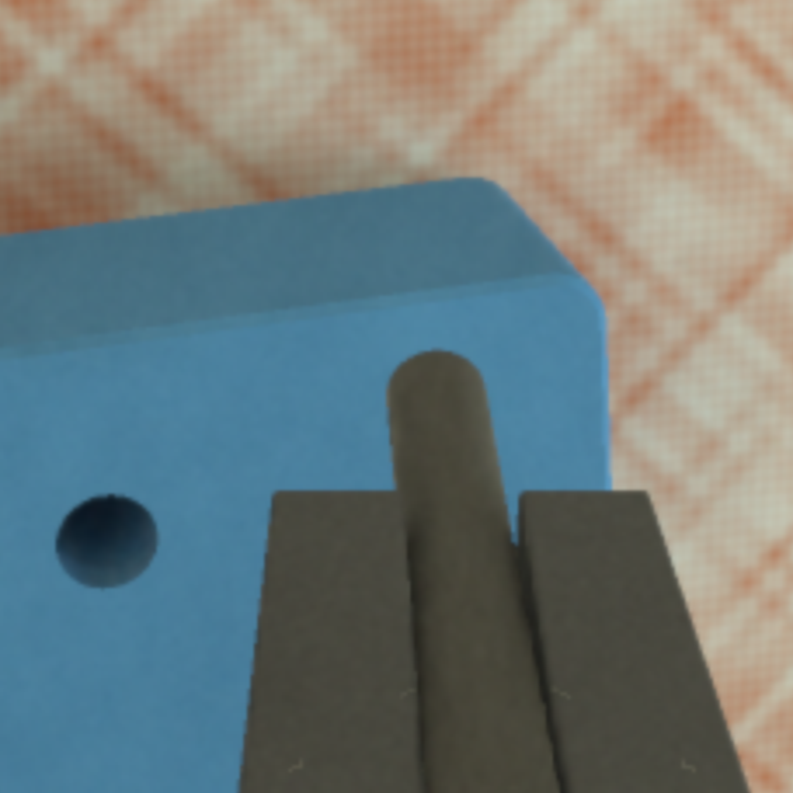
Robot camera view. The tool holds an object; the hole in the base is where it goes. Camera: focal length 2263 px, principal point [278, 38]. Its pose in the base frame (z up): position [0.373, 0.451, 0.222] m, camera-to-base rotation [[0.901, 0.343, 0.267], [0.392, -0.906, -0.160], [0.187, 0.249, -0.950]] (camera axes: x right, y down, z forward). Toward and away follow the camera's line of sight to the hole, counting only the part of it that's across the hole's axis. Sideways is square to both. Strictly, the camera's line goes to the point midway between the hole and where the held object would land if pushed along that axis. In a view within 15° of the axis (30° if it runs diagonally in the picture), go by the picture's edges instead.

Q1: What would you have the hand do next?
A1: Swing the object's tail end 12° right, pivoting on its tip. Move the object 28 mm left and 6 mm away from the camera. Then push it straight in.
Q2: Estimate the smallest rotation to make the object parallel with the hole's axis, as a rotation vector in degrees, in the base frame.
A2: [-9, 8, 0]
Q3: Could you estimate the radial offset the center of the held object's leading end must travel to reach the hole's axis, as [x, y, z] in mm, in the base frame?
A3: [-15.6, -23.8, 0.0]
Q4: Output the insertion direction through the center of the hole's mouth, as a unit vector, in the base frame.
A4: [0.00, 0.00, -1.00]
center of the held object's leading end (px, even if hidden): [435, 391]
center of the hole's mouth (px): [107, 541]
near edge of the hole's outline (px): [87, 499]
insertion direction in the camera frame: [-0.19, -0.25, 0.95]
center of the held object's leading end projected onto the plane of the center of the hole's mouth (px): [401, 337]
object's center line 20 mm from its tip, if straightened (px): [511, 511]
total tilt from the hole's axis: 12°
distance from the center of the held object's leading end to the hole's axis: 28 mm
